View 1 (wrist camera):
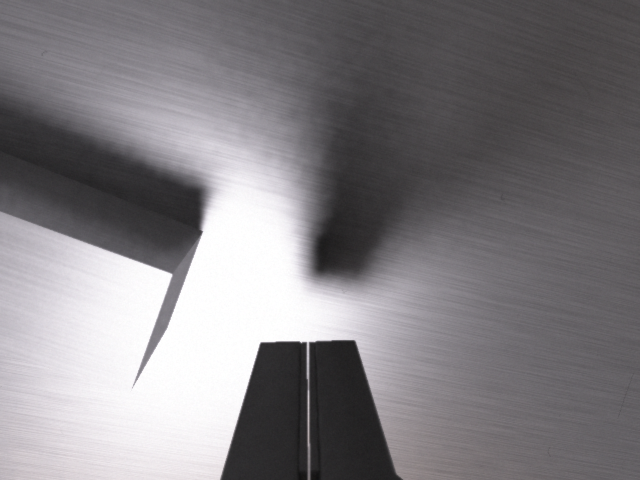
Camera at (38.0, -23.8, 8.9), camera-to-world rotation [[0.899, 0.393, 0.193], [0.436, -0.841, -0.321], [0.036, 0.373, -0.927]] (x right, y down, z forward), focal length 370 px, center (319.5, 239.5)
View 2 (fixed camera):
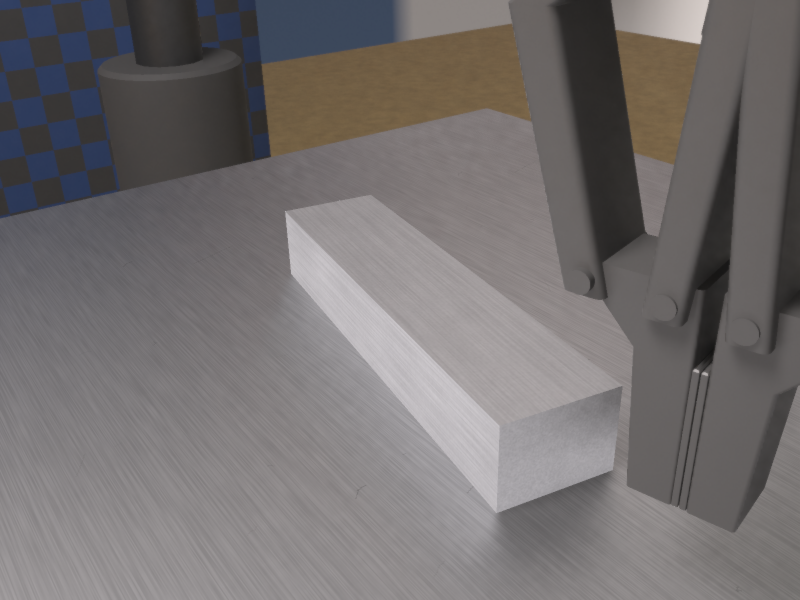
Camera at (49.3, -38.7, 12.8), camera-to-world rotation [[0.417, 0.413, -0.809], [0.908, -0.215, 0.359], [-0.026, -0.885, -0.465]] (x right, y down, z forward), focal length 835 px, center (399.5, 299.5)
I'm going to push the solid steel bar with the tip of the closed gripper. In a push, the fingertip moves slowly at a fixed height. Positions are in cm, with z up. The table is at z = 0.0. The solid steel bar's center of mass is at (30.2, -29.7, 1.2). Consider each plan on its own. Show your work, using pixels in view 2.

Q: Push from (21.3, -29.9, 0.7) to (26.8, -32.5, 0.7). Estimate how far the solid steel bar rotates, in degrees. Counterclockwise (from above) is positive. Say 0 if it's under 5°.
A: Center of mass: (419, 317)
Path: (310, 227) to (289, 304)
Looking along the push, its line passes 4.0 cm right of the center of mass.
Pushing on the right turns it counterclockwise.
Answer: 21

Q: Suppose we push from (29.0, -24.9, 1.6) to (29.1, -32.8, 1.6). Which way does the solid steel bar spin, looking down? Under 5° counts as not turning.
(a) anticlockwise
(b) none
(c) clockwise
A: Center of mass: (419, 317)
Path: (535, 256) to (304, 312)
Looking along the push, its line passes 1.2 cm right of the center of mass.
Pushing on the right turns it counterclockwise.
Answer: a
